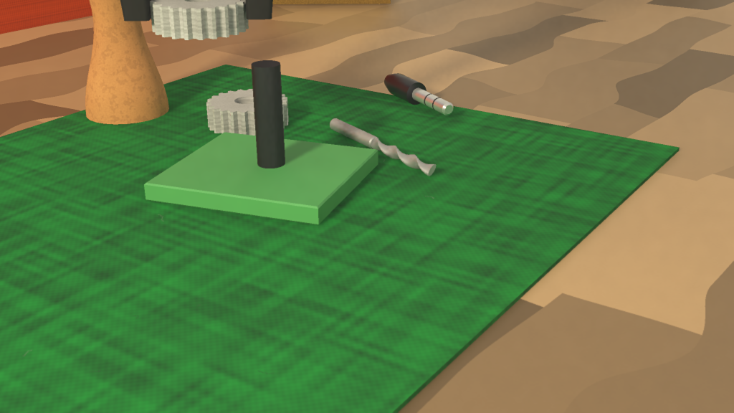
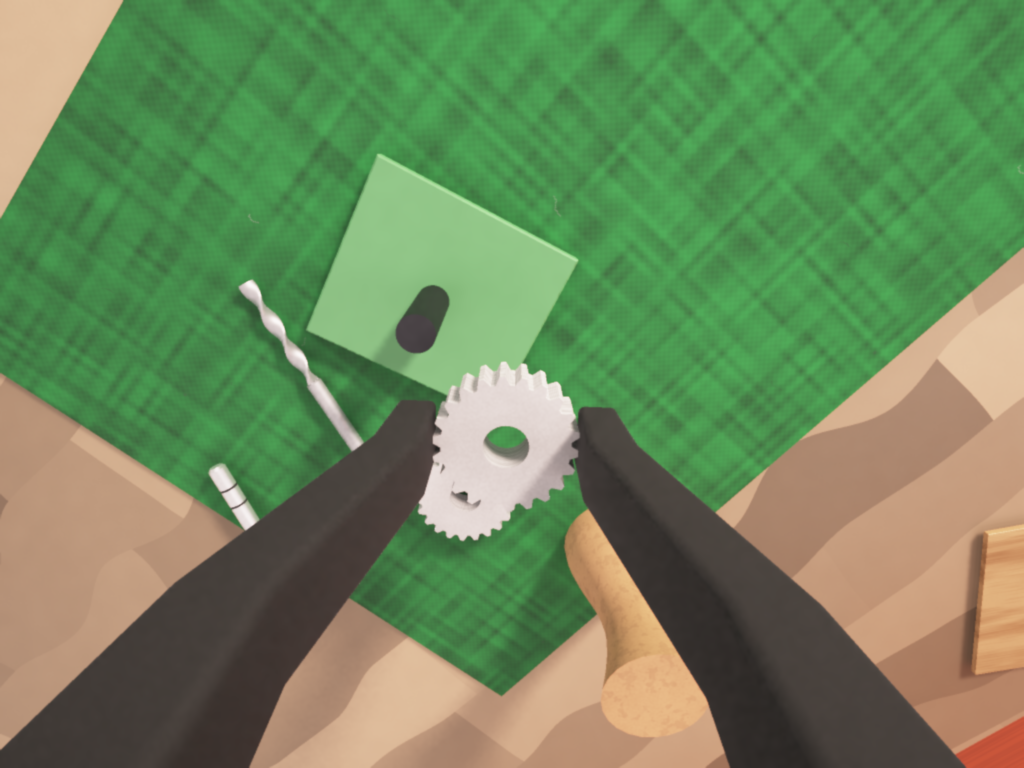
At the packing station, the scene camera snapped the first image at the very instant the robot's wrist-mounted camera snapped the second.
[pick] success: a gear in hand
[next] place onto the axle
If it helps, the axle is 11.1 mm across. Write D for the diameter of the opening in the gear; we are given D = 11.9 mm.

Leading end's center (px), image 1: [200, 28]
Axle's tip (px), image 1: [265, 63]
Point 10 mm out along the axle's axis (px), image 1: [264, 37]
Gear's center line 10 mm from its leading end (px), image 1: [199, 3]
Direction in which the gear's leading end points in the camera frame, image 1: [-0.01, 0.91, 0.41]
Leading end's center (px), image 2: [506, 428]
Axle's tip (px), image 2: [415, 334]
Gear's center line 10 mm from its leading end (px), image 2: [506, 444]
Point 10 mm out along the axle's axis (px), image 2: [410, 344]
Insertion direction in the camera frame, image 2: [-0.01, -0.35, 0.94]
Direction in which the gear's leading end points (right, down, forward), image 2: [0.00, -0.34, 0.94]
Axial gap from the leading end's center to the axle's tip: 9 mm
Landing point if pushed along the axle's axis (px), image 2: [506, 414]
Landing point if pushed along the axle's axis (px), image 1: [202, 51]
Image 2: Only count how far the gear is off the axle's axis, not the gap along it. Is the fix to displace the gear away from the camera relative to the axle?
No
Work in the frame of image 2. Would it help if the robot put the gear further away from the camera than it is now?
No
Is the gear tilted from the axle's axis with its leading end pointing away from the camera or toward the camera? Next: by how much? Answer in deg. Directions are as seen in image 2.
Away, 1°
